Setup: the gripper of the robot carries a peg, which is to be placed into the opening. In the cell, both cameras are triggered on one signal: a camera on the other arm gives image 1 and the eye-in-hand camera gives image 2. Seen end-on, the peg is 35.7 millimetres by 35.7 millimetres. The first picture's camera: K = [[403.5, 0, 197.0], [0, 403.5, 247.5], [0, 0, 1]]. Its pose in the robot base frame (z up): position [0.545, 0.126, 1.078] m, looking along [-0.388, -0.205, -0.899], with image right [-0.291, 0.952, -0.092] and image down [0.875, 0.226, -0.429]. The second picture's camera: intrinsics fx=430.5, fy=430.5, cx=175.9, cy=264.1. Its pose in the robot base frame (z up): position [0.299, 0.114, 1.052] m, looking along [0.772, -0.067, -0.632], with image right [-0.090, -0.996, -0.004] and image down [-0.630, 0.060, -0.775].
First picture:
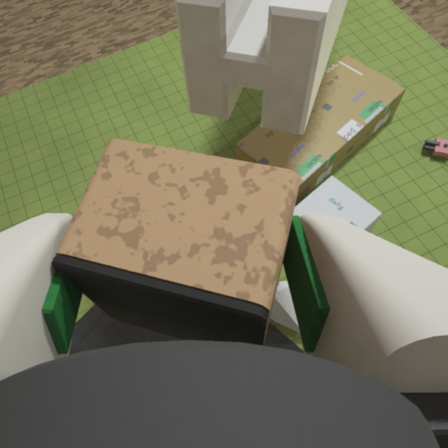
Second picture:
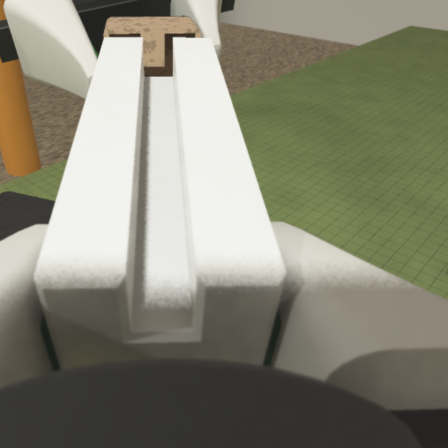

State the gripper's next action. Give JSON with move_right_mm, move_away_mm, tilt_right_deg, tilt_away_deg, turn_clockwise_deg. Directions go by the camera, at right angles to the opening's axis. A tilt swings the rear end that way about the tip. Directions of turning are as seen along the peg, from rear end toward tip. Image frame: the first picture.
{"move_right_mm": 1.7, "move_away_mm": 5.7, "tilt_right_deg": -4, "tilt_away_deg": -4, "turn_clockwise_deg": 0}
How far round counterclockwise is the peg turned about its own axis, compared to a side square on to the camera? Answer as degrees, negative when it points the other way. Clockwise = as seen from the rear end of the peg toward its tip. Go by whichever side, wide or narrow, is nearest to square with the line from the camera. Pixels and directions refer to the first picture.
-20
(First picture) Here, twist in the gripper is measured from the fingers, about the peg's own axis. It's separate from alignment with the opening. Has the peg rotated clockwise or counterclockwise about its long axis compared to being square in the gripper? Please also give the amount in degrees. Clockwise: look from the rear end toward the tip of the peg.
0 degrees
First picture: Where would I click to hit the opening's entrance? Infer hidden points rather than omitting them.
(207, 205)
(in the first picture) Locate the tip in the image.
(244, 74)
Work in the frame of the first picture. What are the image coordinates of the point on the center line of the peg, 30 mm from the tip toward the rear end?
(274, 8)
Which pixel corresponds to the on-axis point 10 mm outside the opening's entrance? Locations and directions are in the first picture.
(218, 172)
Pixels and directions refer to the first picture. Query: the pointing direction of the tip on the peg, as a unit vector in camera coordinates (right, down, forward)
[-0.35, 0.83, -0.43]
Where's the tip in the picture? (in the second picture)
(158, 89)
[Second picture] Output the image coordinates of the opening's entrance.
(153, 79)
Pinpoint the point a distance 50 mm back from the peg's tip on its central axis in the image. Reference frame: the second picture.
(159, 158)
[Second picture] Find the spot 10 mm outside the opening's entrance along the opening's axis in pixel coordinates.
(154, 85)
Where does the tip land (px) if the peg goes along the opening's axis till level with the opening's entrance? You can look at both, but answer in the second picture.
(153, 64)
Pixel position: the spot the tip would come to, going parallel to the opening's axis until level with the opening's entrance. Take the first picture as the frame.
(204, 192)
